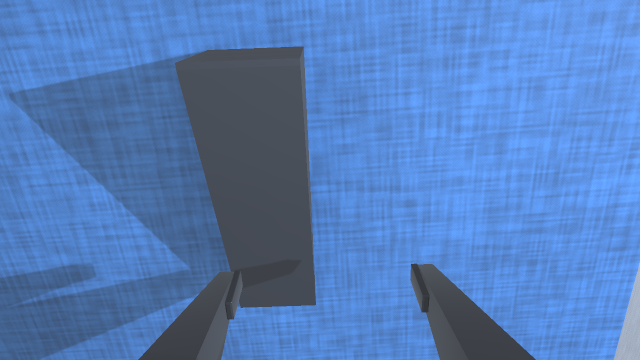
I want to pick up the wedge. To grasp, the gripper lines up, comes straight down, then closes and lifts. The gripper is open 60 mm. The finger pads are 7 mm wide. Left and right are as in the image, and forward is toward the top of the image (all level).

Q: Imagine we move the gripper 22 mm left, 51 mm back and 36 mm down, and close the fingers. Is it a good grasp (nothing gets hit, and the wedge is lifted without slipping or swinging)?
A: No

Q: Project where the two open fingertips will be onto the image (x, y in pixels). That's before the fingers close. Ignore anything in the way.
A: (217, 320) and (341, 315)

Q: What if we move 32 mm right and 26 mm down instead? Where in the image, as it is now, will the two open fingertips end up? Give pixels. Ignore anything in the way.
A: (329, 238) and (473, 233)

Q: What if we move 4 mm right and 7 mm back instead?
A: (255, 293) and (420, 287)
